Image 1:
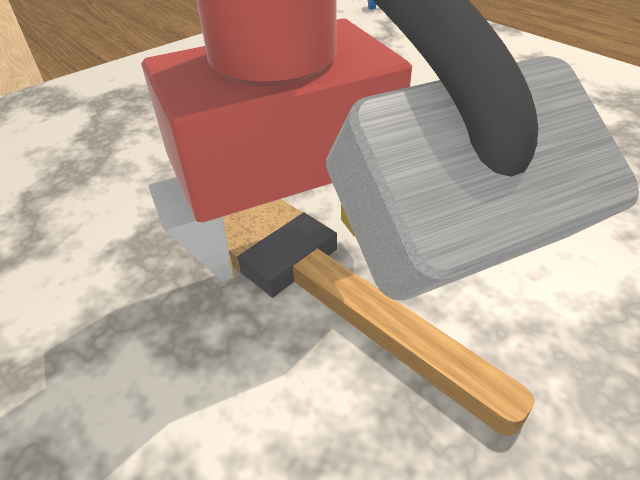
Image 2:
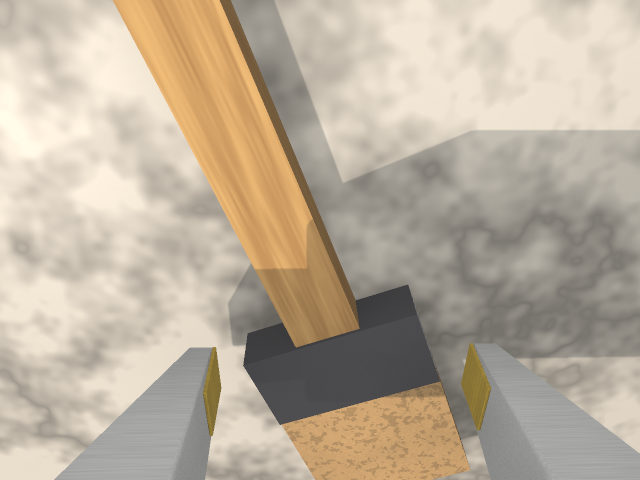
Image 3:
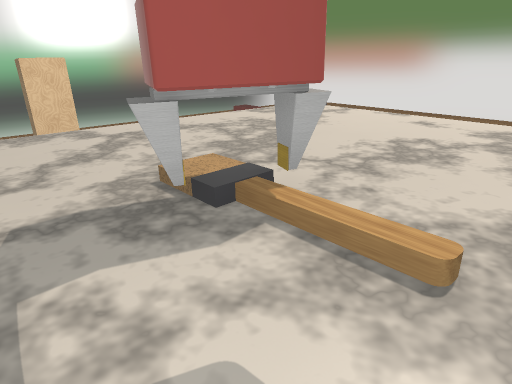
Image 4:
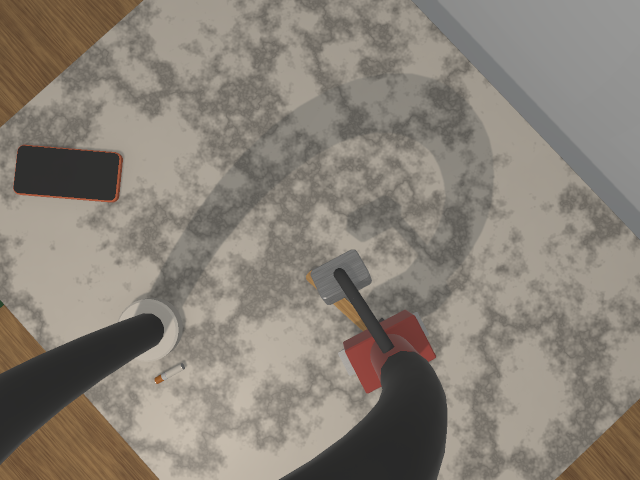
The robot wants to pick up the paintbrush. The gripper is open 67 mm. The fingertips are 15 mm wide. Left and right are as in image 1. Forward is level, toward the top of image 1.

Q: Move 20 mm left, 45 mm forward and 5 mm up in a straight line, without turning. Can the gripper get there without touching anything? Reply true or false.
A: true
